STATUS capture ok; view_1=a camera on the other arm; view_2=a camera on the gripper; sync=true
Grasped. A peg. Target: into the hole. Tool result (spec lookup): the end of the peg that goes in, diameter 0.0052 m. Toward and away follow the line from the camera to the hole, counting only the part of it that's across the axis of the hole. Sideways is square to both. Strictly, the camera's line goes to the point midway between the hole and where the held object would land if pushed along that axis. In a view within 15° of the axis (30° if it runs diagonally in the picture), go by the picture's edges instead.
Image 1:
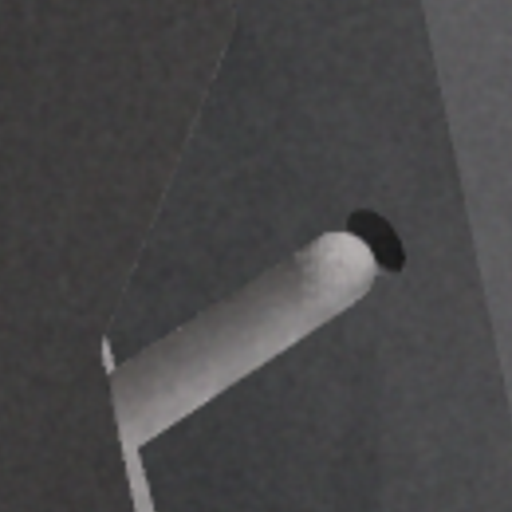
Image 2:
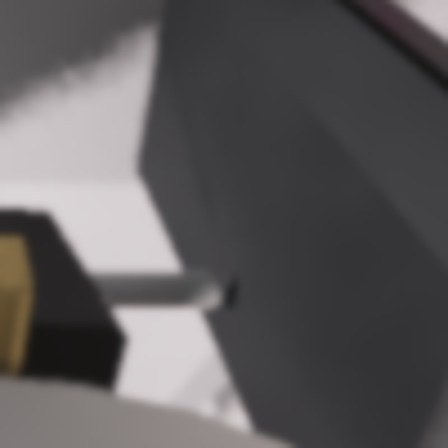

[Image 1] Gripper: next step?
It's lined up and straight, so slide it straight in.
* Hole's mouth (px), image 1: (375, 243)
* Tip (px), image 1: (363, 252)
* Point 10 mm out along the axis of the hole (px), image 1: (275, 309)
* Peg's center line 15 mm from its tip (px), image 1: (209, 353)
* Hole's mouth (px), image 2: (230, 290)
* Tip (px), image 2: (221, 290)
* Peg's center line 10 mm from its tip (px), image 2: (153, 289)
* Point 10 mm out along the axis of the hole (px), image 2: (162, 290)
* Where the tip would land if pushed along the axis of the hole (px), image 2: (229, 290)
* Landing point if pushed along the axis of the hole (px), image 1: (375, 244)

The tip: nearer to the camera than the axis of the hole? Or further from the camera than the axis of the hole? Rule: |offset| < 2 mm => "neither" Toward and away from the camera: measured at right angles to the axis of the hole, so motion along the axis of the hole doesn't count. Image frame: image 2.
neither
